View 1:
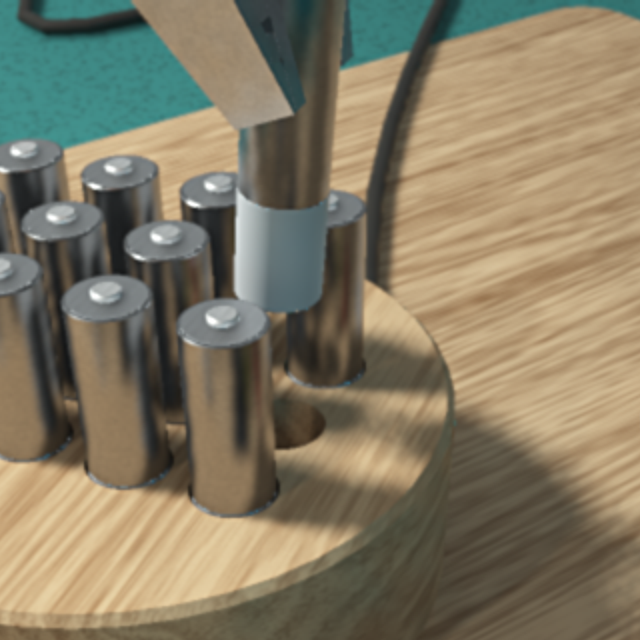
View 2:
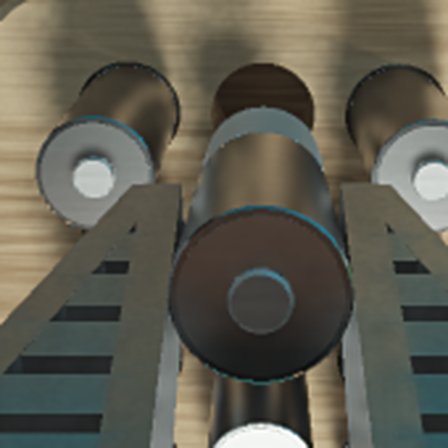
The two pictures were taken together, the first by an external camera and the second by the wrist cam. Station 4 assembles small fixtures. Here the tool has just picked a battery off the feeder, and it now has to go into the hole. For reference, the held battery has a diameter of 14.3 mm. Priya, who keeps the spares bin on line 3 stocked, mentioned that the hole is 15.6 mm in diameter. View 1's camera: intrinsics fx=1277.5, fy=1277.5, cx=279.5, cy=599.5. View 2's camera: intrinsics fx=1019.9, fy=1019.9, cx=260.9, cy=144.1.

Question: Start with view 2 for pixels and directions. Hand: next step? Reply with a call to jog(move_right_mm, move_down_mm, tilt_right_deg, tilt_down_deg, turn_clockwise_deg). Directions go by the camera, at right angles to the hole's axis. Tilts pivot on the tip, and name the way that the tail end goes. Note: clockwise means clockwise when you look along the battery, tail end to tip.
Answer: jog(0.0, 0.0, 0, 5, 0)
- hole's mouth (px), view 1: (282, 423)
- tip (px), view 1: (278, 291)
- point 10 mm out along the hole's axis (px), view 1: (280, 376)
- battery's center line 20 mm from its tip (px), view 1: (284, 176)
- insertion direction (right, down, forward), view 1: [0.03, 0.73, 0.68]
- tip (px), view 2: (263, 163)
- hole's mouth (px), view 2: (263, 113)
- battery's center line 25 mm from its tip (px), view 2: (262, 214)
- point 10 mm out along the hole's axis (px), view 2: (263, 130)
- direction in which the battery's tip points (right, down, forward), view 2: [0.01, -0.19, 0.98]
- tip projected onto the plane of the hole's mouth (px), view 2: (262, 114)
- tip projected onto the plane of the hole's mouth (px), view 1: (282, 423)
